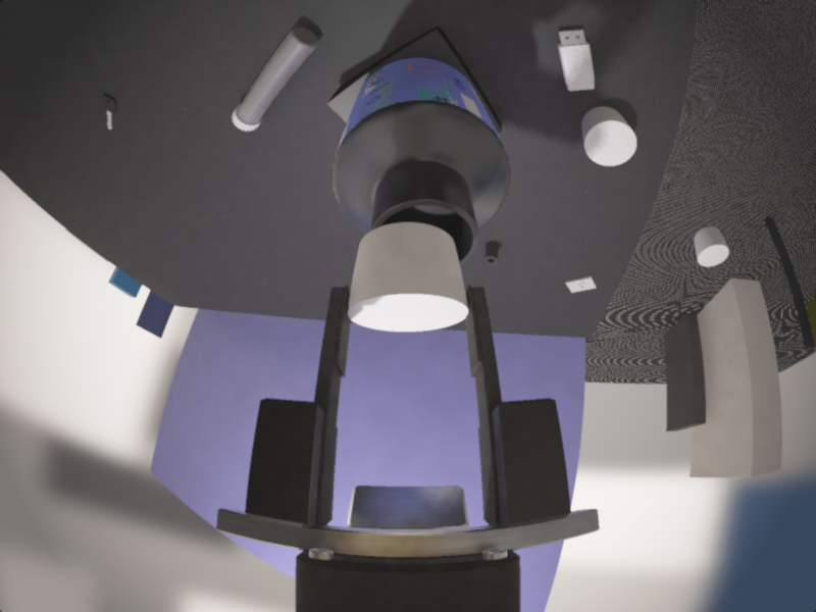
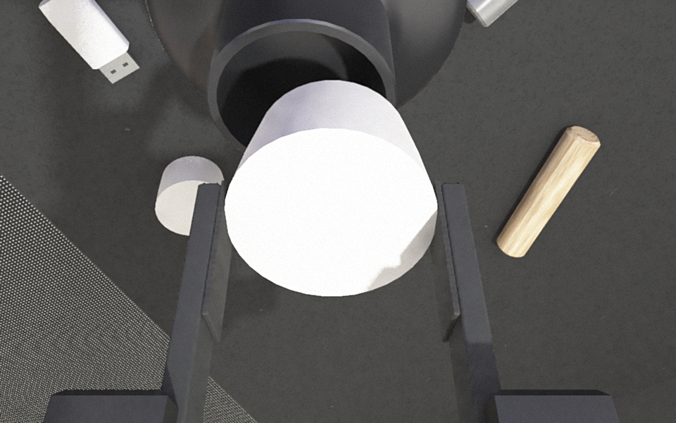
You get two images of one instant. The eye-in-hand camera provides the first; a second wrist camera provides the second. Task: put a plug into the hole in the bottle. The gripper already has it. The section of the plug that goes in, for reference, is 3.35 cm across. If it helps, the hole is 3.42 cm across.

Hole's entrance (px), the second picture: (302, 106)
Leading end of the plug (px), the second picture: (332, 152)
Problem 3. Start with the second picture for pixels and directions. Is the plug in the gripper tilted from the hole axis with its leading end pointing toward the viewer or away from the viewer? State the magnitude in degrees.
Away, 13°
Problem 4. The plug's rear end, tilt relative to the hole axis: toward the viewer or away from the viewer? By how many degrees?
Toward, 13°
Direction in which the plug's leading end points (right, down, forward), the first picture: [-0.01, -0.94, 0.33]
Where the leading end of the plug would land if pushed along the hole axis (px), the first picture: (407, 232)
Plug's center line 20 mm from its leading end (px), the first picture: (407, 308)
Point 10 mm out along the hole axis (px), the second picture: (300, 140)
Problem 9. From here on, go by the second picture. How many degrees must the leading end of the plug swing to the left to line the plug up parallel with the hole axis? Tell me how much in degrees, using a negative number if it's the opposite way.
1
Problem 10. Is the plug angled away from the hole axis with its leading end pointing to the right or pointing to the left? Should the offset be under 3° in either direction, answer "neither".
neither
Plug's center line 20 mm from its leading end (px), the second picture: (331, 213)
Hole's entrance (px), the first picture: (424, 242)
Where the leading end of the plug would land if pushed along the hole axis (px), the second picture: (332, 125)
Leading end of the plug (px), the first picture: (407, 249)
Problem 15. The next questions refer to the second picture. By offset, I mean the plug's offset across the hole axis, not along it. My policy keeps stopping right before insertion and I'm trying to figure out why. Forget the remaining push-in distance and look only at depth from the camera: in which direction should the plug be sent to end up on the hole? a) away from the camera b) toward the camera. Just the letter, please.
b
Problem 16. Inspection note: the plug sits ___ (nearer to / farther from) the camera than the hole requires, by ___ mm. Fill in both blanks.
Farther from, 4.9 mm
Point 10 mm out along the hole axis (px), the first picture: (425, 264)
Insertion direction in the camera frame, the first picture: [0.00, -0.84, 0.54]
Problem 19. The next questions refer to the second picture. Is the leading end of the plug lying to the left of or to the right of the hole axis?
Right
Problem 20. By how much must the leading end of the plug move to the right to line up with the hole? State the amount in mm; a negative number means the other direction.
-6.4
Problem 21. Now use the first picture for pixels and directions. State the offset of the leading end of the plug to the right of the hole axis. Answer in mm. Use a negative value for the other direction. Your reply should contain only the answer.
-6.0
